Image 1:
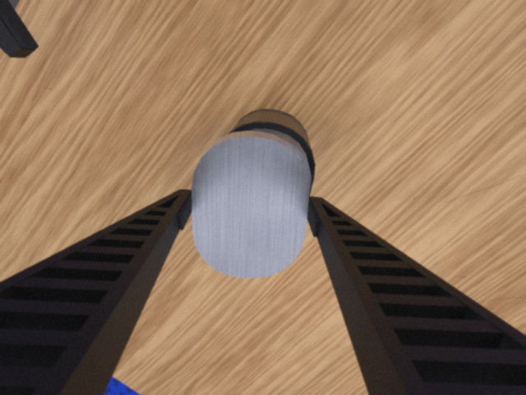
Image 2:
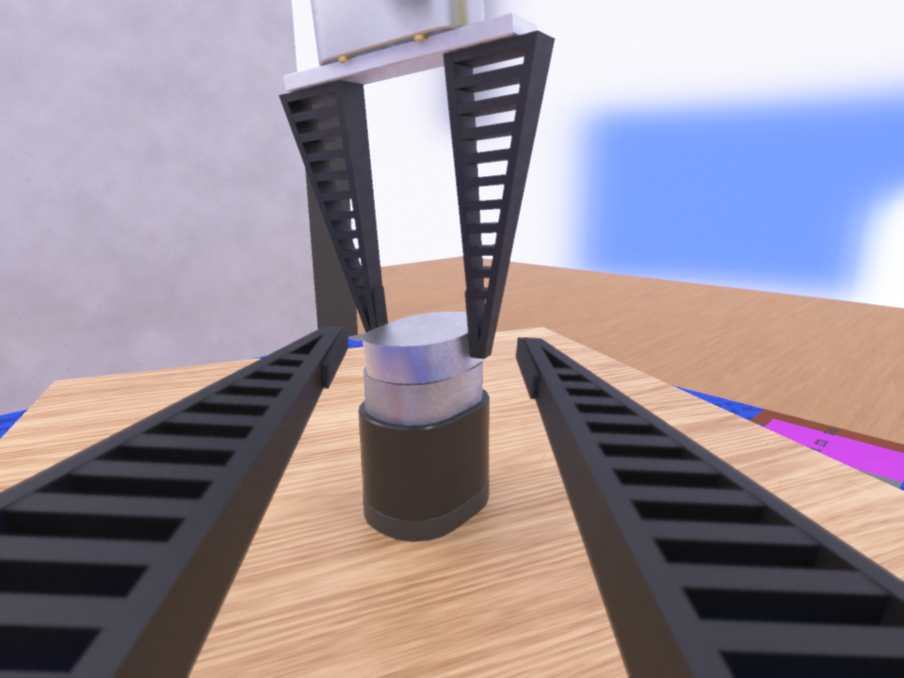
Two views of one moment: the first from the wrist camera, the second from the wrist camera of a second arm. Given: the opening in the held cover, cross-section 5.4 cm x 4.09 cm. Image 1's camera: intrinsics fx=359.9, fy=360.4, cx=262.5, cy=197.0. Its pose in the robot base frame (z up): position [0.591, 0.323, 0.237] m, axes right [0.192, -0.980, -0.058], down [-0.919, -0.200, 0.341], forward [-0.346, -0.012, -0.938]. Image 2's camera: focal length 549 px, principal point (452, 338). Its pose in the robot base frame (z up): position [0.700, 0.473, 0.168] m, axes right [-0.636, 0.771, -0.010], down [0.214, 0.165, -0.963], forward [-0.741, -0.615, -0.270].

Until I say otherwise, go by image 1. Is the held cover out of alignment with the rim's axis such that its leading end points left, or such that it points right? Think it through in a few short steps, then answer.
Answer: Leading end at (250, 199)
10 mm back along its center line: (250, 208)
If it were straight, that would be at (248, 208)
The difference has a component of 1.7 px right
At about 2.58 px/mm, that's 1.7 / 2.58 = 0.7 mm
Its back end leans asin(0.7 / 10) = 4° that way, so its leading end points left
So: Left
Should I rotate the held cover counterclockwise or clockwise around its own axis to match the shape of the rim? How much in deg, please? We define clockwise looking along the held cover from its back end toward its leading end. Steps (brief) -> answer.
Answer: Across its leading end, its midline runs from (198, 197) to (302, 201)
Matched to the rim, that would run from (198, 190) to (301, 208)
So it's rolled about 9° counterclockwise
So: Clockwise, 9 degrees
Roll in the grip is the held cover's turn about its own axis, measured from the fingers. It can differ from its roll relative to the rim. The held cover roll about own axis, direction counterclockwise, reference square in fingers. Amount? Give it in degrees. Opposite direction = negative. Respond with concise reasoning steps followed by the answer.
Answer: Across its leading end, its midline runs from (198, 197) to (302, 201)
Square in the fingers, that would run from (197, 196) to (302, 202)
So it's rolled about 1° counterclockwise
So: 1
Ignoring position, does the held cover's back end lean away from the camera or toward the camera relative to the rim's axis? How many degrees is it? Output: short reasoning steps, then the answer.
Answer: If it were straight, the held cover would be seen about 21° from end-on
It's seen about 19° from end-on
Its back end leans 21 - 19 = 2° toward the camera, so its leading end points away from the camera
So: Toward, 2 degrees
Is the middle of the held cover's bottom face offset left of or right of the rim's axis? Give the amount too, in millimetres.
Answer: Left, 3.3 mm
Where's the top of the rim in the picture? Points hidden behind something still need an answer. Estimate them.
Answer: (258, 198)
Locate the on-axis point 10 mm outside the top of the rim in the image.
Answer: (257, 207)
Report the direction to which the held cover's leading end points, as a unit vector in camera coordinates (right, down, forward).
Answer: [-0.01, -0.32, 0.95]
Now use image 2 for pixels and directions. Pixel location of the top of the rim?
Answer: (424, 363)
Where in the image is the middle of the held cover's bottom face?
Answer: (430, 360)
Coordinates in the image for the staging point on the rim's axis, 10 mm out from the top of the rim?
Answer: (424, 341)
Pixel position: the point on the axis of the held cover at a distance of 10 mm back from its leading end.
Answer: (428, 337)
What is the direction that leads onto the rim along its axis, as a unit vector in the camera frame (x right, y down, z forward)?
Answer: [0.01, 0.96, 0.27]
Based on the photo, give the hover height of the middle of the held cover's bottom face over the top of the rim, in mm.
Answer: 2.0 mm
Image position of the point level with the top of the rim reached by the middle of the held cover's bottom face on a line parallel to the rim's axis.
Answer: (430, 365)
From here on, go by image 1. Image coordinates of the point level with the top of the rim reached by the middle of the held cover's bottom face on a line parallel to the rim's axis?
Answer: (251, 197)
